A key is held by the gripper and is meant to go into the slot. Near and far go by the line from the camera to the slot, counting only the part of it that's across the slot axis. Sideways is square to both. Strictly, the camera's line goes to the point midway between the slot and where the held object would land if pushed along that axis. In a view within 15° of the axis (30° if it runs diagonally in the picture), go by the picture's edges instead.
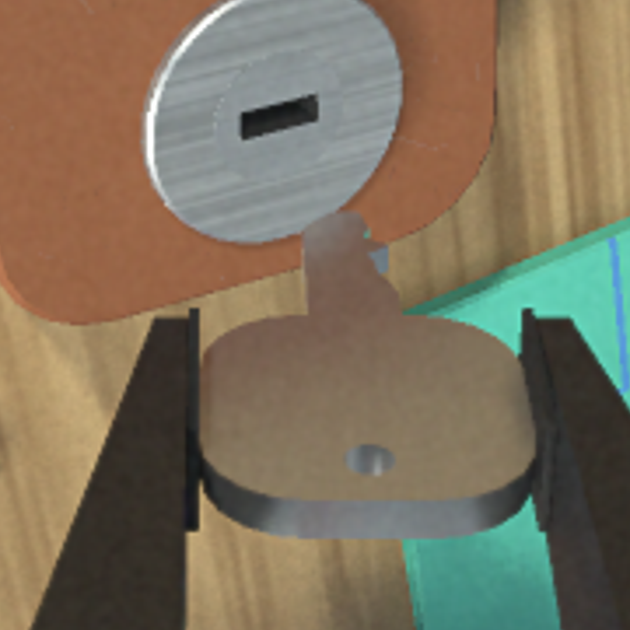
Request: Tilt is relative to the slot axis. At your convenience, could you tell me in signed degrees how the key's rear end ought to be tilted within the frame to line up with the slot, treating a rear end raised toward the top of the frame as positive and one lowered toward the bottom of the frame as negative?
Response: +19°
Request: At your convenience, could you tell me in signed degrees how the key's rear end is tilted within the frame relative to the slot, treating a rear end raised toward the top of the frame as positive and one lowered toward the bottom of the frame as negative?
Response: -19°
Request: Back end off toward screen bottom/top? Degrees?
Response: Toward screen bottom, 19°
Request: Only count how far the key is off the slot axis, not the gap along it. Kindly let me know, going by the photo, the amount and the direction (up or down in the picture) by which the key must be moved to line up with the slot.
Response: Up, 3.2 mm
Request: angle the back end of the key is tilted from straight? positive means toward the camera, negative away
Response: +16°
